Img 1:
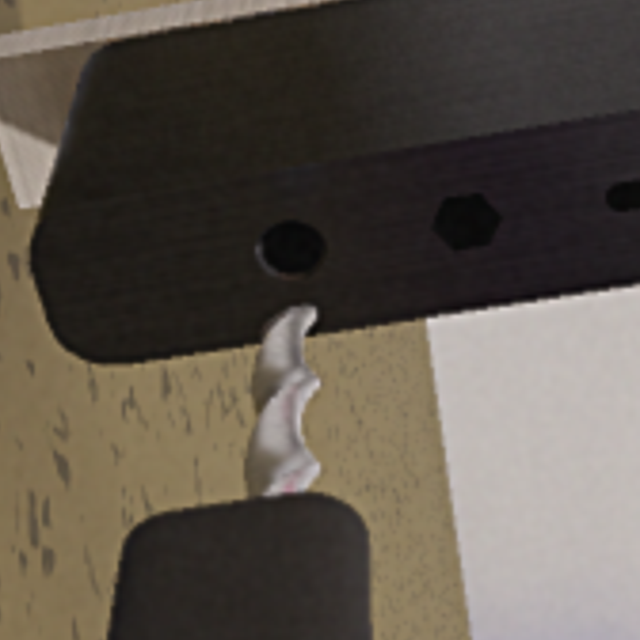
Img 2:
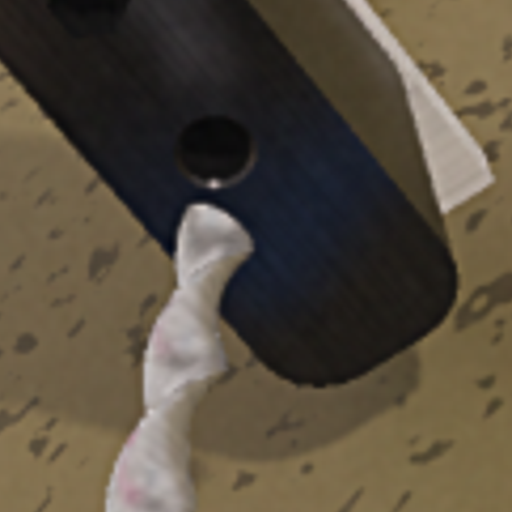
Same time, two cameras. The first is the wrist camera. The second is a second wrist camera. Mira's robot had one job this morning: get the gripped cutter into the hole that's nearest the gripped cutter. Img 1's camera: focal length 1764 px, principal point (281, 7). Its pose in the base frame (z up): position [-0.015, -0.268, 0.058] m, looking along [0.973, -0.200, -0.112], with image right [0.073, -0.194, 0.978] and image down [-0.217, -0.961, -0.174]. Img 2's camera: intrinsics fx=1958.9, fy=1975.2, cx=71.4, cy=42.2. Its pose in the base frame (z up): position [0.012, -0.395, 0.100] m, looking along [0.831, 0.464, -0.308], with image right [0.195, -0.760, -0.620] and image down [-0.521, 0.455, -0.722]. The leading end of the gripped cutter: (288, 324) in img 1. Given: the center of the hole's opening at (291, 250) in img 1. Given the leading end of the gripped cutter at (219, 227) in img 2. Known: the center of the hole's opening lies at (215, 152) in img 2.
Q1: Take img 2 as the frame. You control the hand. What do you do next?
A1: Tilt the gripped cutter's rear end 10° right and 3° closer to the camera, pivoting on its leading end. Then guide it straight in.
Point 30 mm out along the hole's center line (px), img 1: (282, 451)
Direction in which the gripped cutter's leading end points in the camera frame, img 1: [0.02, -0.24, 0.97]
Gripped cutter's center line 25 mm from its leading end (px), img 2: (167, 439)
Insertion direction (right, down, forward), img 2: [0.03, -0.41, 0.91]
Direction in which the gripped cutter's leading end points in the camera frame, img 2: [0.20, -0.47, 0.86]
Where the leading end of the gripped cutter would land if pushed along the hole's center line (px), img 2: (214, 152)
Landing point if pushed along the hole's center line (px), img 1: (291, 249)
